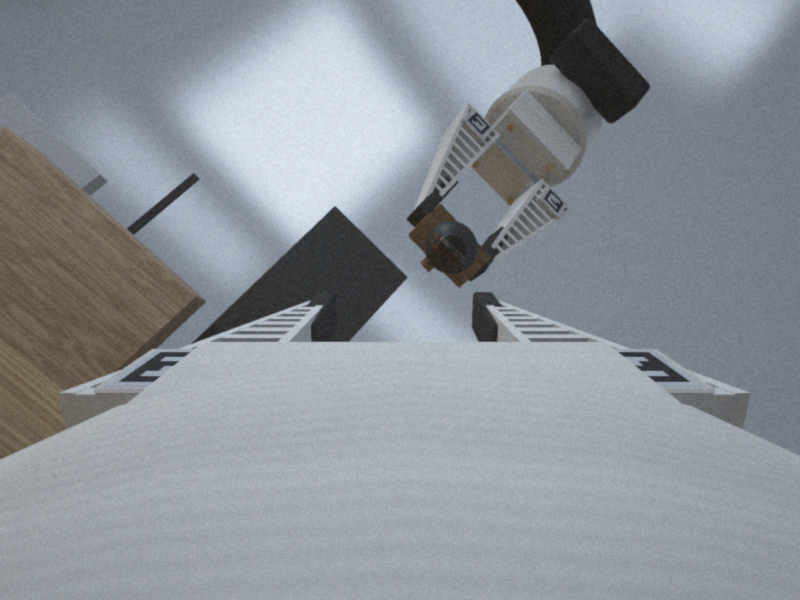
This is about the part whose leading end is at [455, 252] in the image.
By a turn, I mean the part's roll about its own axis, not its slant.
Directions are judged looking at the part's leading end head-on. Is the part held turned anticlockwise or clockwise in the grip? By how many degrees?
1.5° clockwise

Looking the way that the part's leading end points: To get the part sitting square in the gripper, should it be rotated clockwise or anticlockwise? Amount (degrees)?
1.5° clockwise
